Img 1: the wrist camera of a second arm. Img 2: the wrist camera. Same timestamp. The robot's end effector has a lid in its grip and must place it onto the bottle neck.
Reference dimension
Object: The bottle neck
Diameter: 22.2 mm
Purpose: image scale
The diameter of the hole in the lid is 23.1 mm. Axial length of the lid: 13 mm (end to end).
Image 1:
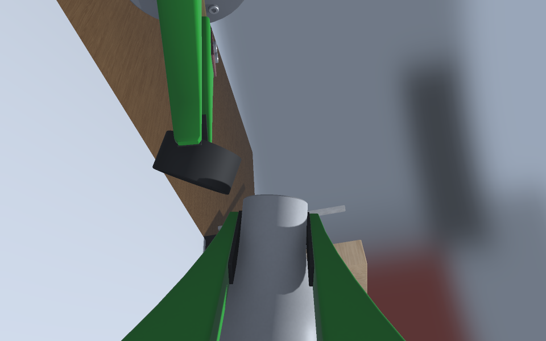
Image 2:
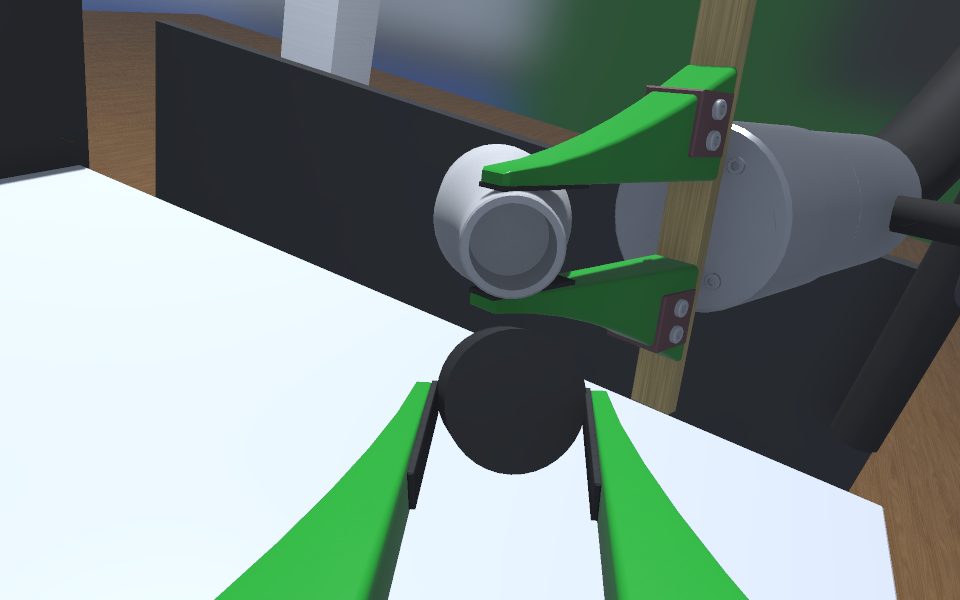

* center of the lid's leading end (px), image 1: (191, 181)
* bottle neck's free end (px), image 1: (275, 201)
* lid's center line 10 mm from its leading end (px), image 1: (201, 155)
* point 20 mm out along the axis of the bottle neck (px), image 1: (279, 146)
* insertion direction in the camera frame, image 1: [-0.07, 0.96, -0.28]
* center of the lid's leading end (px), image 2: (502, 392)
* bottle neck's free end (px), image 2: (513, 247)
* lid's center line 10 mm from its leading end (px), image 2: (512, 399)
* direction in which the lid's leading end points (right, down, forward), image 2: [-0.18, -0.01, 0.98]
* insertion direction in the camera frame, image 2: [-0.03, -0.26, 0.96]
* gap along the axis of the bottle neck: 5.0 mm
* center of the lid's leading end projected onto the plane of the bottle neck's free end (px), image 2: (501, 383)
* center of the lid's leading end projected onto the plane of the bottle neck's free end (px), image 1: (189, 195)

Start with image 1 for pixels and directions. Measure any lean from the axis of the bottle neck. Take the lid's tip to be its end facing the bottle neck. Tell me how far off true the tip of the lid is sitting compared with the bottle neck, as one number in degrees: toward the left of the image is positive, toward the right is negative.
14°

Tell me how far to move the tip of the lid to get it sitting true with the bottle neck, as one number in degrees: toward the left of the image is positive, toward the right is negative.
-14°

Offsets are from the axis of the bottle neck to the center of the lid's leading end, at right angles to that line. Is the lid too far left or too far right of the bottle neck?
left

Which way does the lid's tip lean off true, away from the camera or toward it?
Away

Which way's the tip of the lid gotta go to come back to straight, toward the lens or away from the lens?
Toward

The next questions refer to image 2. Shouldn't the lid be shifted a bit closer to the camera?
Yes
